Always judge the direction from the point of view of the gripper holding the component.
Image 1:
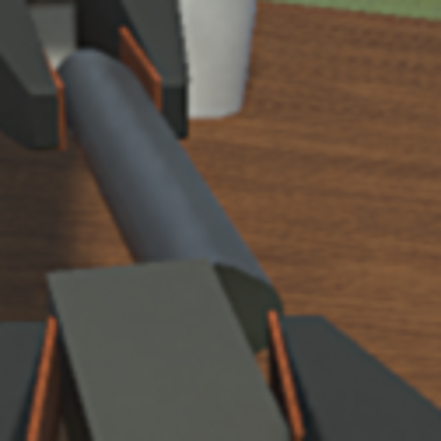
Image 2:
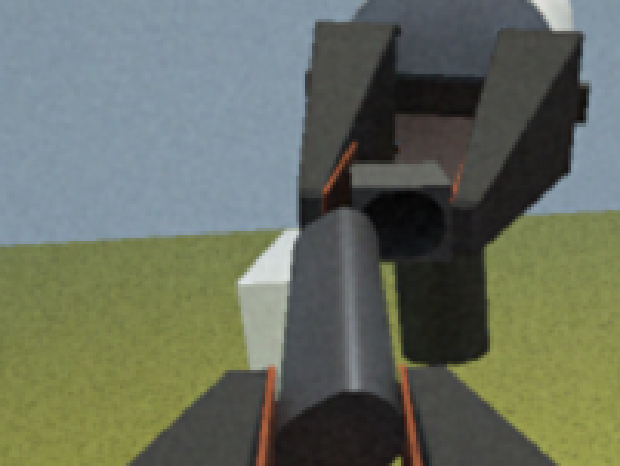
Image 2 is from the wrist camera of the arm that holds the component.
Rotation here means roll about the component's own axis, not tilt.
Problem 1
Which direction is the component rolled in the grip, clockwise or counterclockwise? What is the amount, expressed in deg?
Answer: 31 degrees counterclockwise
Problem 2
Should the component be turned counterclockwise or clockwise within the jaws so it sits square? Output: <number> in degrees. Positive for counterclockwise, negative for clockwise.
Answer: -31
